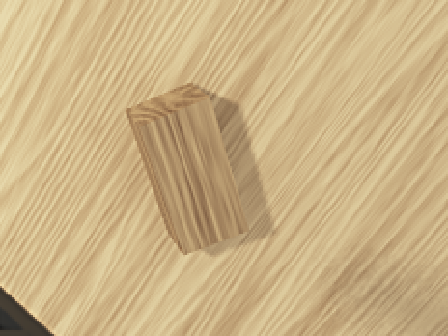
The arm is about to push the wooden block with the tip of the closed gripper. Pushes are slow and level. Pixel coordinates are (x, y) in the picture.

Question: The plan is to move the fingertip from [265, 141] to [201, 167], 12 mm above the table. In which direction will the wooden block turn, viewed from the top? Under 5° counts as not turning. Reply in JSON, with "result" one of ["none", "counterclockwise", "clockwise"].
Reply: {"result": "none"}
